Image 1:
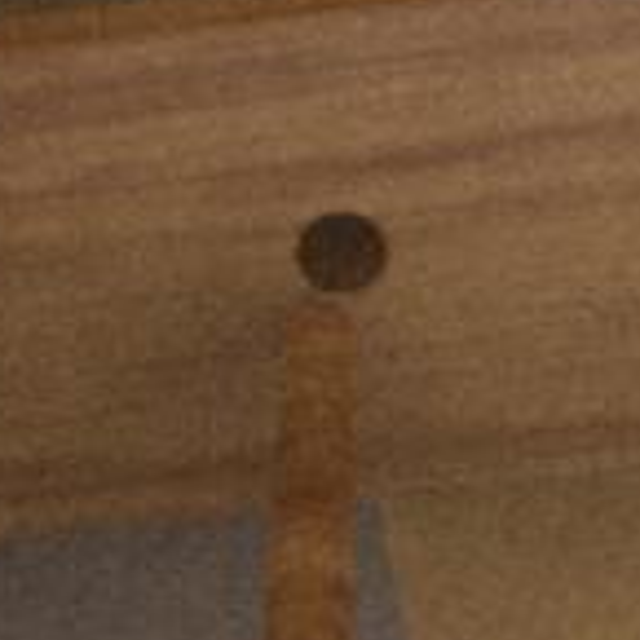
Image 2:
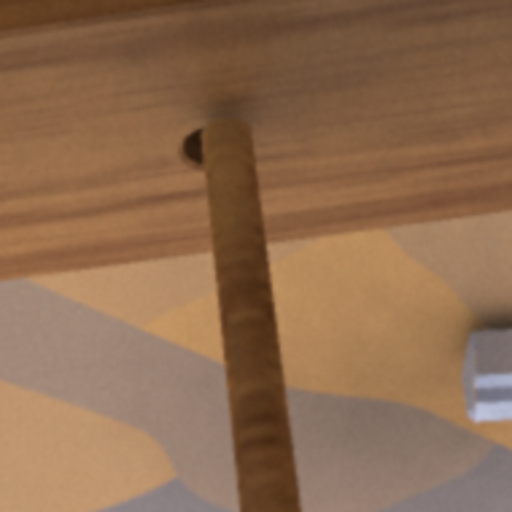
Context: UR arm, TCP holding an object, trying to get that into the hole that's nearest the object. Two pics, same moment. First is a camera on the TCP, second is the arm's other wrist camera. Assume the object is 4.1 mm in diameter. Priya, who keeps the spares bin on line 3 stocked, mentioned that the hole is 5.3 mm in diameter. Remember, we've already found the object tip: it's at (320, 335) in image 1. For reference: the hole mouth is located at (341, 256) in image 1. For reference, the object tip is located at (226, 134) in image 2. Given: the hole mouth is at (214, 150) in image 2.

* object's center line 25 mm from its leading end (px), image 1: (310, 563)
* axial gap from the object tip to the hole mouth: 2 mm

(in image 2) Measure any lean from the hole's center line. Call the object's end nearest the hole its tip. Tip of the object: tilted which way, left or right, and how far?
3° to the left
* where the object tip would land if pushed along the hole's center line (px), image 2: (225, 116)
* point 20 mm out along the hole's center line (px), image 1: (359, 420)

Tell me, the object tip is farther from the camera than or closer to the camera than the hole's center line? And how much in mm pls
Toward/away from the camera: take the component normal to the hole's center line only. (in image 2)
closer, 4 mm

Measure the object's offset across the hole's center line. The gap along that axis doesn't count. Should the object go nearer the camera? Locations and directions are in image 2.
No
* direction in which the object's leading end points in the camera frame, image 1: [0.07, -0.39, 0.92]
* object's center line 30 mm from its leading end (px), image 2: (266, 471)
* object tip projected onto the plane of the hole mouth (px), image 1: (318, 321)
